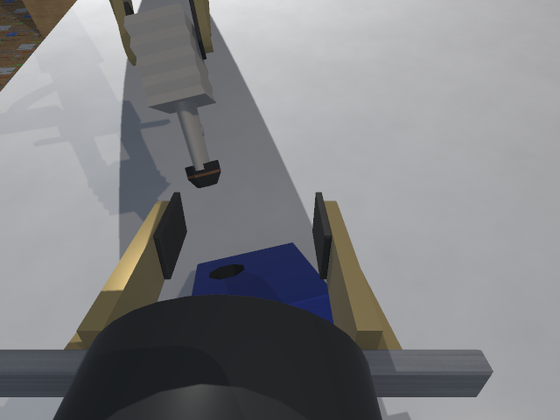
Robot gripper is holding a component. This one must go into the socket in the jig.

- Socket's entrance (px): [226, 271]
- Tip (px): [207, 185]
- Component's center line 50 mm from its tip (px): [184, 98]
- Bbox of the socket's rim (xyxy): [209, 264, 244, 279]
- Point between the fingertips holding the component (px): [172, 55]
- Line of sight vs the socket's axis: 70°
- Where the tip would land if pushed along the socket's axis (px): [226, 269]
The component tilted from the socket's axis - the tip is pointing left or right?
Right
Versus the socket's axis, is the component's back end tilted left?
Yes
